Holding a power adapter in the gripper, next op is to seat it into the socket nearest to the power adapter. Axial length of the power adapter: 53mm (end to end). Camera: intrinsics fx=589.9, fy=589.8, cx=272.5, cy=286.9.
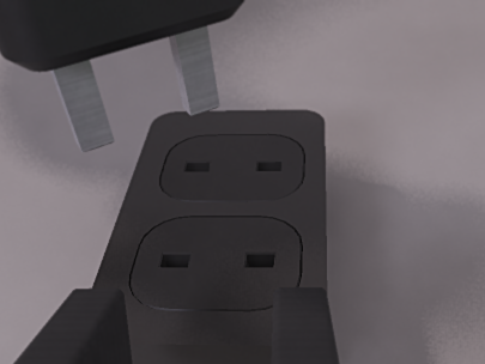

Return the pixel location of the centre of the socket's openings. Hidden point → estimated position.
(217, 259)
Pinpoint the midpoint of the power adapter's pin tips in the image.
(150, 126)
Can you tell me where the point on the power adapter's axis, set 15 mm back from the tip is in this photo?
(131, 49)
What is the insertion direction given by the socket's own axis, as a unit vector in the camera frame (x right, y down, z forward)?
[0.05, 0.68, 0.73]
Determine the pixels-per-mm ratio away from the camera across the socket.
2.7
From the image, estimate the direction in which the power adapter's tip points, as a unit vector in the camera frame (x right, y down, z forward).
[0.08, 0.71, 0.70]
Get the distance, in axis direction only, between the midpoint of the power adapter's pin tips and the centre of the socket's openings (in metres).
0.0437
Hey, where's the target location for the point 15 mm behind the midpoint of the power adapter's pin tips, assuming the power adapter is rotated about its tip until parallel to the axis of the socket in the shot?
(133, 50)
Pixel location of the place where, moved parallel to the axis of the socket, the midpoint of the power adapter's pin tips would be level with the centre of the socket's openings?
(185, 281)
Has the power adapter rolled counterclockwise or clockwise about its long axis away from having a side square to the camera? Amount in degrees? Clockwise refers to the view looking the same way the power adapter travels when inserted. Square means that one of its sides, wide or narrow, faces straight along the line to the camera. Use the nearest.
14° counterclockwise
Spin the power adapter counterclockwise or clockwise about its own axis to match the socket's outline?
clockwise
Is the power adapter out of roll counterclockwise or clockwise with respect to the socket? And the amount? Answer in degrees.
32° counterclockwise
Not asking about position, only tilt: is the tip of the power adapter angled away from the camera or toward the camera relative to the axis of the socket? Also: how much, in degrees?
3° toward
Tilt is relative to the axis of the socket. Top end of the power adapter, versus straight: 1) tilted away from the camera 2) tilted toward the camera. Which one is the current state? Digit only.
1
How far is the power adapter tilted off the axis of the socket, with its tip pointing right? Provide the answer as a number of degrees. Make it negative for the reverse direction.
+2
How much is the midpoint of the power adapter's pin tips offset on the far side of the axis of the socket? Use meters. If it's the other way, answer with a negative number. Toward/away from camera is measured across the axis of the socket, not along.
-0.0057
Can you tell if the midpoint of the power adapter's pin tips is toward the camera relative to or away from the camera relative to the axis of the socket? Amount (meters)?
0.0057 m toward
